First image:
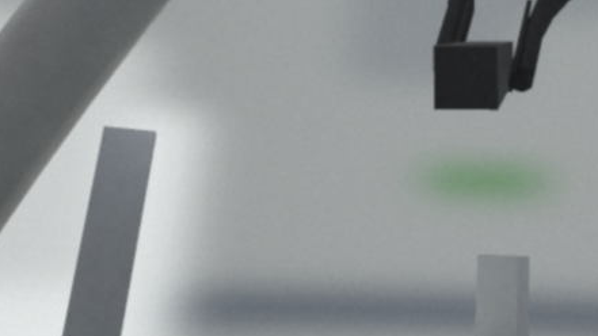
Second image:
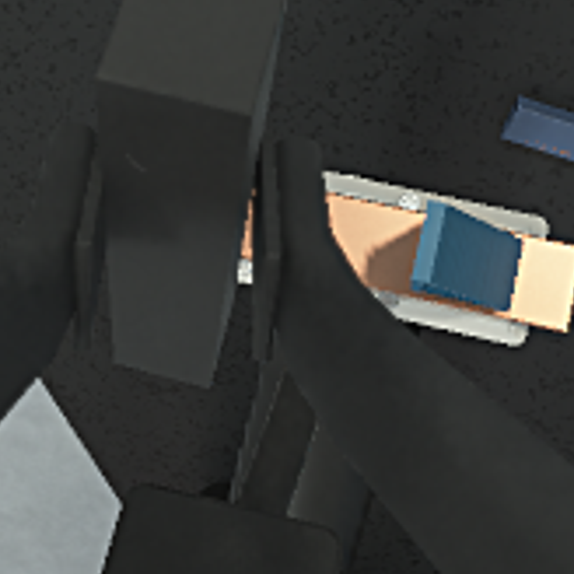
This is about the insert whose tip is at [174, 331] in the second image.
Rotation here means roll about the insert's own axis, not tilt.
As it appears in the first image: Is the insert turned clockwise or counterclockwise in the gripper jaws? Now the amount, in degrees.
Counterclockwise, 12°

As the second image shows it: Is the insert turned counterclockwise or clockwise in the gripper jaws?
Clockwise

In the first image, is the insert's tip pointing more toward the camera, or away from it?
Toward

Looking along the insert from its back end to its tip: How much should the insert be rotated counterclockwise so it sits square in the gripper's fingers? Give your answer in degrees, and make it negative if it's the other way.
12
